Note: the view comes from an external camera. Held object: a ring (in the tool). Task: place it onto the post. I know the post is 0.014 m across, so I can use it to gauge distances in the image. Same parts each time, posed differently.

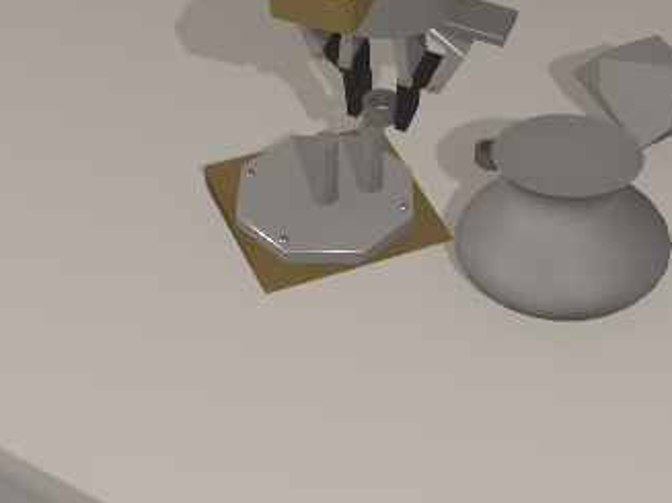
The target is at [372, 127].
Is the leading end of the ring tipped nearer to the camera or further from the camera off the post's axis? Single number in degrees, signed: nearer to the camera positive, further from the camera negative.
0
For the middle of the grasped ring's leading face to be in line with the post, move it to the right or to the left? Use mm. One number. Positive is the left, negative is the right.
5.0
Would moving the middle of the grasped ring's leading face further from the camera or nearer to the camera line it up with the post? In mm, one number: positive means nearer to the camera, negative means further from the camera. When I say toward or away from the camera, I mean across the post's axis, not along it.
1.0
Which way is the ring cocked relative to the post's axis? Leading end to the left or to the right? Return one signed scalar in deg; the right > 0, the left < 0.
0
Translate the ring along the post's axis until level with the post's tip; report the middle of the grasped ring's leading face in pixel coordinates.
[381, 126]

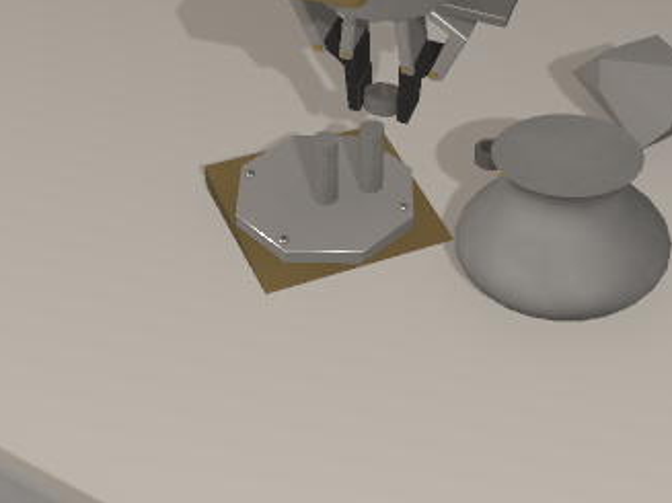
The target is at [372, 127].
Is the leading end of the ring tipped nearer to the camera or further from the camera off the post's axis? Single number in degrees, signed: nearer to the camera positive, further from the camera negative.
10
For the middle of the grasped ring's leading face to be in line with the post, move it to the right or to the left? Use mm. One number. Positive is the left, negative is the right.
5.4
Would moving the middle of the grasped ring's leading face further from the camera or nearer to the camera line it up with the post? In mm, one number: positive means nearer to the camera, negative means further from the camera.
2.8
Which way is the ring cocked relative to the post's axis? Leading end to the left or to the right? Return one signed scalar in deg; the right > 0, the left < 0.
-4
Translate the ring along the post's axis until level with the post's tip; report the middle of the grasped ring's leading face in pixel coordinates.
[381, 124]

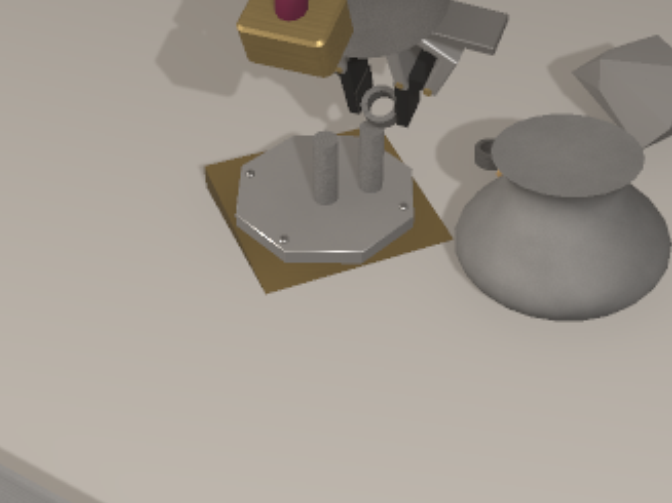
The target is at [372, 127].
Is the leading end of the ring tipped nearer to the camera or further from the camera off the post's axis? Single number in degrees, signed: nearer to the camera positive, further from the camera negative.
-31
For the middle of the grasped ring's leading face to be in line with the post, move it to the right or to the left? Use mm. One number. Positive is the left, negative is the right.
6.0
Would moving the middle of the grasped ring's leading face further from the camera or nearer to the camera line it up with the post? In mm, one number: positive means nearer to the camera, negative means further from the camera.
-2.0
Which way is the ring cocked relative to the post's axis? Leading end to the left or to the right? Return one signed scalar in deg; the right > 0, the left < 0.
11
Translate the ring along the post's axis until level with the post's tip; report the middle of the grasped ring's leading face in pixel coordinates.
[383, 130]

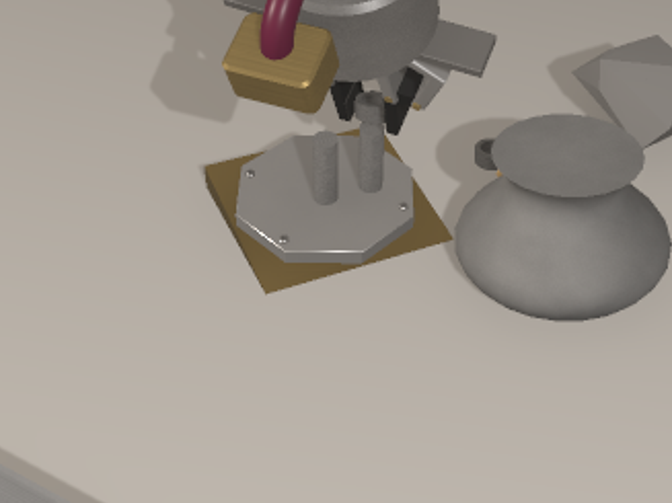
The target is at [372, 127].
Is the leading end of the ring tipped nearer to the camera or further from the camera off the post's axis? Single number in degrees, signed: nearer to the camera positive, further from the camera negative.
13
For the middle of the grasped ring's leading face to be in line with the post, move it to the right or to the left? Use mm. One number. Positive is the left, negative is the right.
0.9
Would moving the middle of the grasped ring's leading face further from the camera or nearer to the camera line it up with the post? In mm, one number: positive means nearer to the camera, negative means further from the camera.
-2.9
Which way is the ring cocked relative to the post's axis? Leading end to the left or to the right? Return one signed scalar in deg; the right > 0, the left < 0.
-1
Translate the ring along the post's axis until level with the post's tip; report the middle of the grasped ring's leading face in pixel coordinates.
[373, 130]

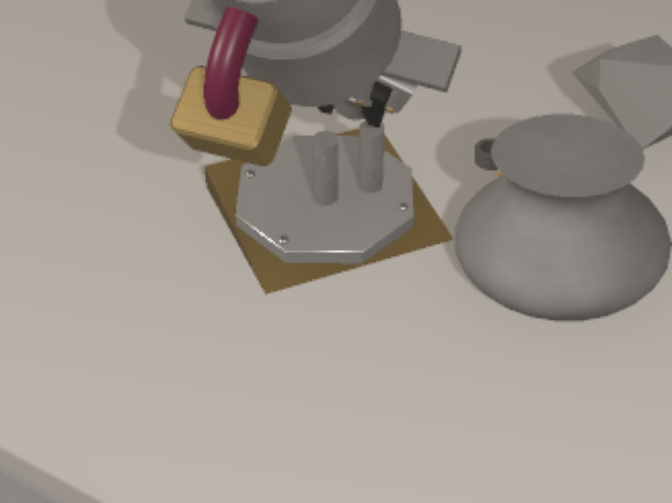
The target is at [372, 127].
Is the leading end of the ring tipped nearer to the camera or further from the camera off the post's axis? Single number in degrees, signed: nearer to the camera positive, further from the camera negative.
-3
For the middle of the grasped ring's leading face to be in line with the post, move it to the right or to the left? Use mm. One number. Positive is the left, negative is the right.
-10.8
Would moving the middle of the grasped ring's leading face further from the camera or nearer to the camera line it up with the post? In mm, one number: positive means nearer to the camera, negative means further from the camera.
-4.0
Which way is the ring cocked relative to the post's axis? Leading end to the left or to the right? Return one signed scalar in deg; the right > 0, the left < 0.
-10
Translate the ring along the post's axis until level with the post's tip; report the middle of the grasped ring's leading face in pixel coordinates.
[352, 131]

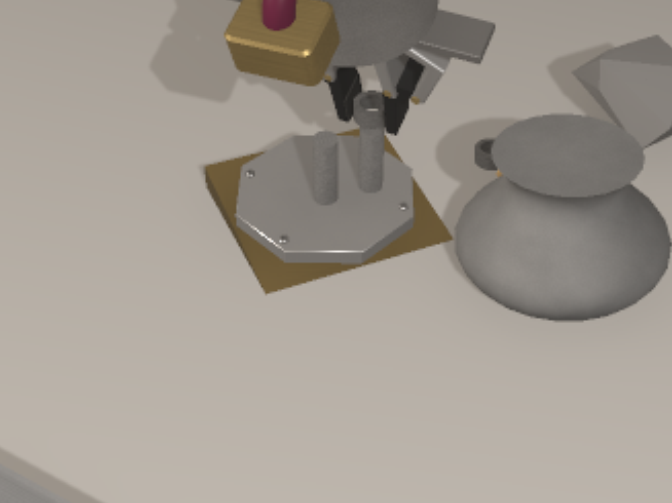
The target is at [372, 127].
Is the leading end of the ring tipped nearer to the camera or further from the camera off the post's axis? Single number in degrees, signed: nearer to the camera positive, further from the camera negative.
0
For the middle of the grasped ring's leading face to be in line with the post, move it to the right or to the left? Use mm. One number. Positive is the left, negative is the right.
0.0
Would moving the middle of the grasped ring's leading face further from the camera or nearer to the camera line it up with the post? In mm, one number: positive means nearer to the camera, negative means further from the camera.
0.0
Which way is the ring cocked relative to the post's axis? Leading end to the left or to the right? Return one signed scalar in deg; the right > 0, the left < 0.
0
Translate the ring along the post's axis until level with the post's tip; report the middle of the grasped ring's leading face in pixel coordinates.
[372, 127]

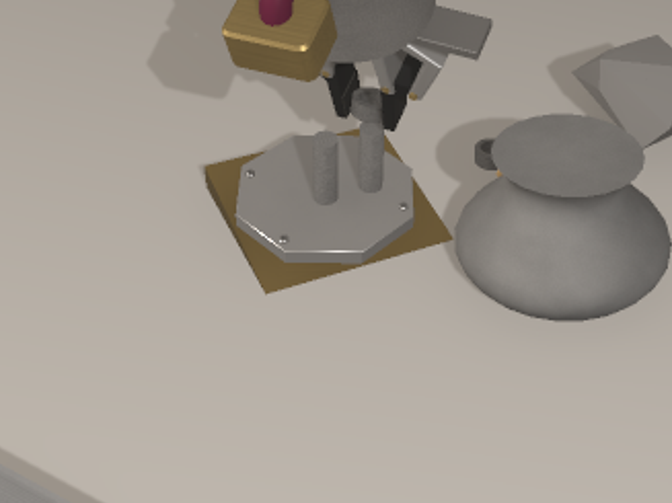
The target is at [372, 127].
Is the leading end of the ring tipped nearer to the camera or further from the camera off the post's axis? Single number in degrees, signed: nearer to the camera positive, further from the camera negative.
7
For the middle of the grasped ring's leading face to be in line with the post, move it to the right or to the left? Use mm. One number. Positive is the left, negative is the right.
-1.5
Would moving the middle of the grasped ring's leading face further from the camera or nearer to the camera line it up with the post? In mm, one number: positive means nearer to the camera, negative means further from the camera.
1.5
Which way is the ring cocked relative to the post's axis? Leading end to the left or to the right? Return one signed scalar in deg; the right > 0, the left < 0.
-6
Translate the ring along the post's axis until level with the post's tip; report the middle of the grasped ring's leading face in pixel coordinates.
[369, 125]

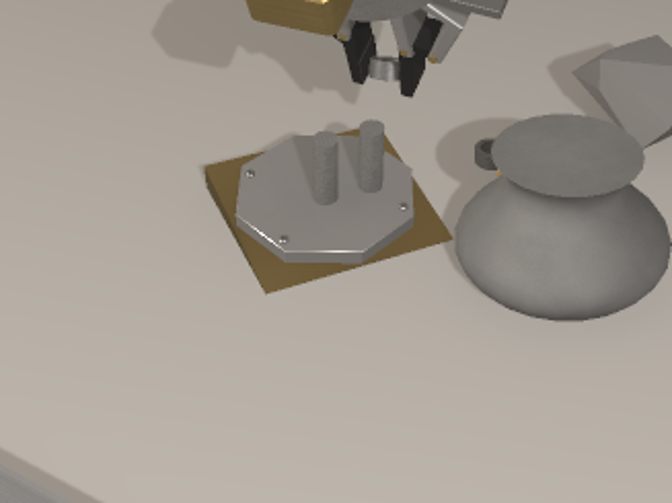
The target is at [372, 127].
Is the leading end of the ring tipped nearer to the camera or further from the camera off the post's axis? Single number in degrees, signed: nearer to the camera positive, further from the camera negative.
28
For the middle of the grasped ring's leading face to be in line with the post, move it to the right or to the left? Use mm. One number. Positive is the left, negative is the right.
7.8
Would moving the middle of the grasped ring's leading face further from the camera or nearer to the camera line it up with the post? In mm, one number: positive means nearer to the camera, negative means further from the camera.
0.9
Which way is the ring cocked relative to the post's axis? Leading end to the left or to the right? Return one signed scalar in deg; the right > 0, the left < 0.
-3
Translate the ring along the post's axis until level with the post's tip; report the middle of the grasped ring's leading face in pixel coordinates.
[386, 127]
